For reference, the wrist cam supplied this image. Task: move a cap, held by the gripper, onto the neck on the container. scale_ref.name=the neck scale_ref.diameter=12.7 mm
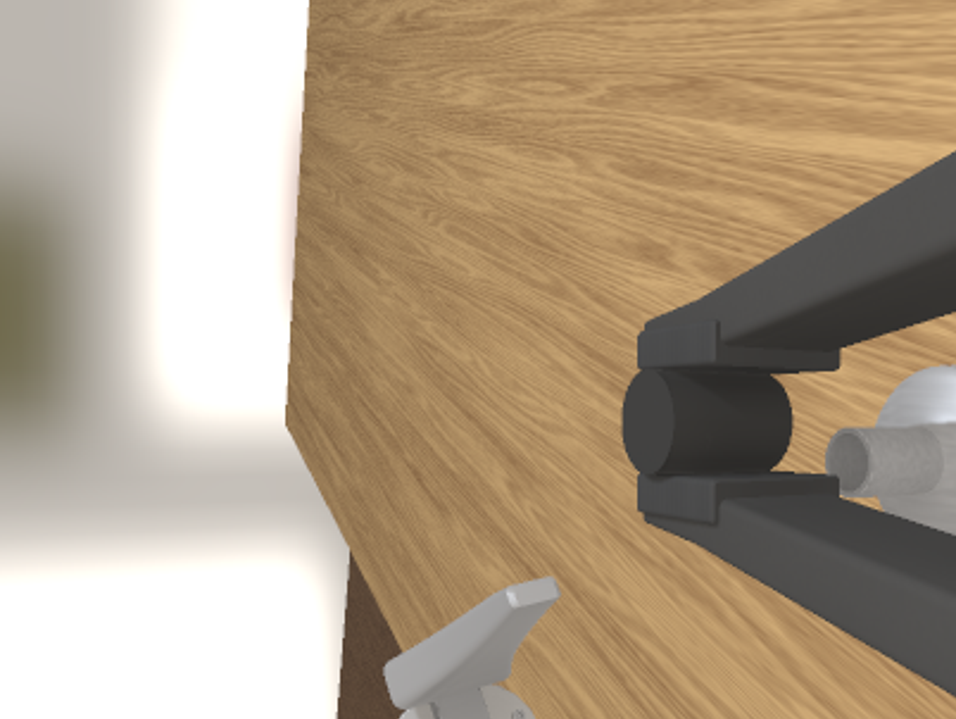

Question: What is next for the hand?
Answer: Shift the cap 7.2 mm toward the bottom of the picture and 7.9 mm nearer to the camera. Then guide it straight on.
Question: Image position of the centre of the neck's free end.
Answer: x=847, y=462
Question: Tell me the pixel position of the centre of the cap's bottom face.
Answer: x=763, y=422
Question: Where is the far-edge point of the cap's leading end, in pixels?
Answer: x=735, y=423
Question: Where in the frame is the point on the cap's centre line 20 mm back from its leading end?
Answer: x=666, y=422
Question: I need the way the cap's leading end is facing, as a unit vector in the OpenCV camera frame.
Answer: [0.84, 0.00, 0.54]
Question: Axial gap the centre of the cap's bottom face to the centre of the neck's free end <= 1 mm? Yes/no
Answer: No
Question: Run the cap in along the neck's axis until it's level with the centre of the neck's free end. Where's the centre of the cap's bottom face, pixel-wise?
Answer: x=817, y=422
